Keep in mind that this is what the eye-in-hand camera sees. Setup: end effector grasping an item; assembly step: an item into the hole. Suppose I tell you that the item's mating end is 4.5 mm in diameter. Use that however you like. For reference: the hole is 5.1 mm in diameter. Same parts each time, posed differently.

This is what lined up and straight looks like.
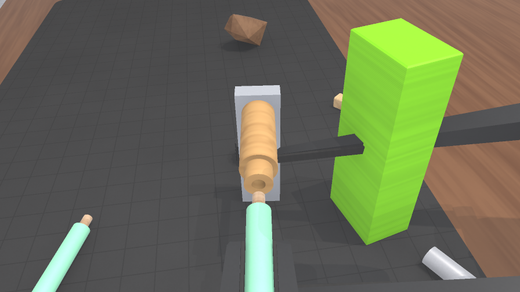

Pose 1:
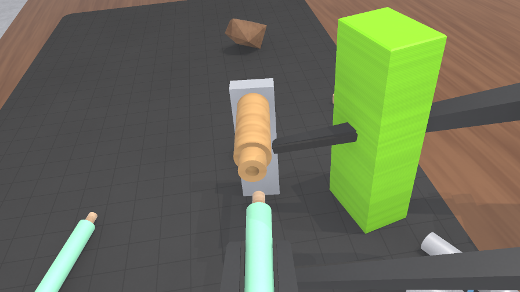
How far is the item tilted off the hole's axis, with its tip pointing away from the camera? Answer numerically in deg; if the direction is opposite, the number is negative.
-2

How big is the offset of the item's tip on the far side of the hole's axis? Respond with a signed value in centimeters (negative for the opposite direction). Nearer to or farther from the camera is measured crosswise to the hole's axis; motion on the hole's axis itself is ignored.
0.09

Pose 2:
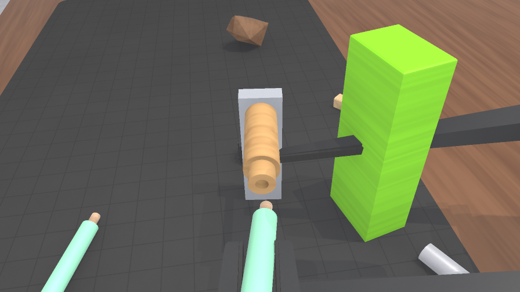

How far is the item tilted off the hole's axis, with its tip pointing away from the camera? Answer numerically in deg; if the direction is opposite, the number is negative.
12

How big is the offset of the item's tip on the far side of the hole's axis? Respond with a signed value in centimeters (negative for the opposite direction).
-0.06

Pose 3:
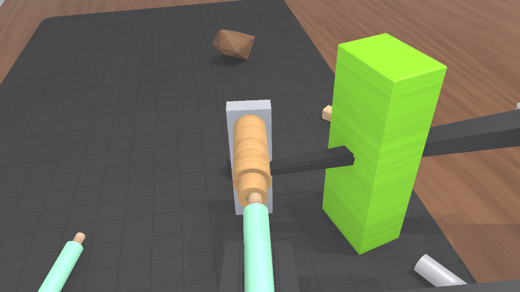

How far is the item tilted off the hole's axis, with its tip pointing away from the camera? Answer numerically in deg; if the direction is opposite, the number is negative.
0

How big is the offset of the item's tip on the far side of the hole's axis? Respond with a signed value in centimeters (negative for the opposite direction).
-0.47

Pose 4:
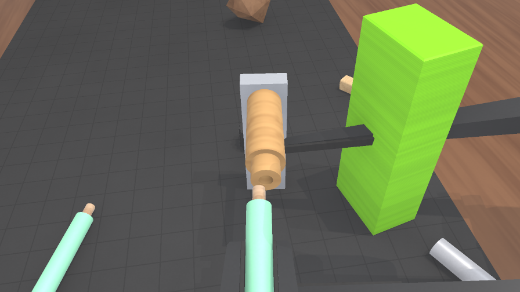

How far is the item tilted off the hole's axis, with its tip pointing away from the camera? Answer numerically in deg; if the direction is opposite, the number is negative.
-6

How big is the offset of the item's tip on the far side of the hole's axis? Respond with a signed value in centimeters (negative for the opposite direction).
0.04

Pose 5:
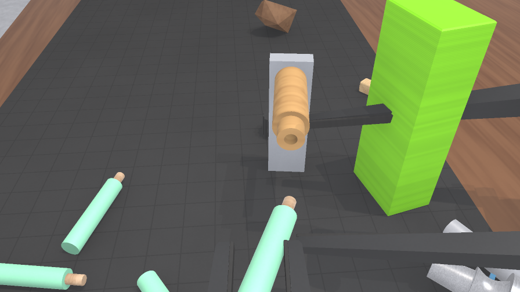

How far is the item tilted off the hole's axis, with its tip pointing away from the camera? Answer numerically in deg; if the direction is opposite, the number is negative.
4

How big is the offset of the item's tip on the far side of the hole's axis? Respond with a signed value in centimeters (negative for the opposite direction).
0.97

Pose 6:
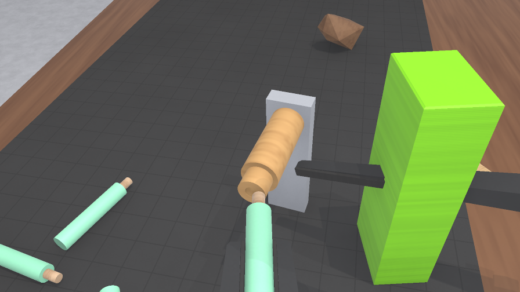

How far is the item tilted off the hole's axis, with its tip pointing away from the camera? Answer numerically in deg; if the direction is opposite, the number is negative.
8

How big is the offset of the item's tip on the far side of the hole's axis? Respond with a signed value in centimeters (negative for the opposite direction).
-0.25

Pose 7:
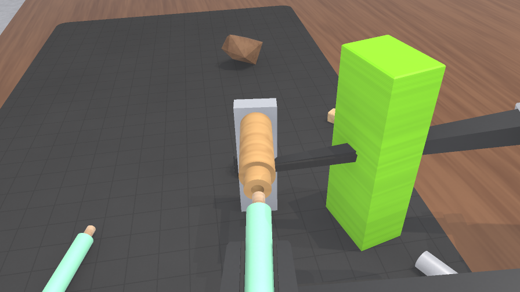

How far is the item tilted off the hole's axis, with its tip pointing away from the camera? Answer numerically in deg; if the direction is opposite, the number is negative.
-3

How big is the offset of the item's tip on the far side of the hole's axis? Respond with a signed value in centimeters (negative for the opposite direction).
-0.70
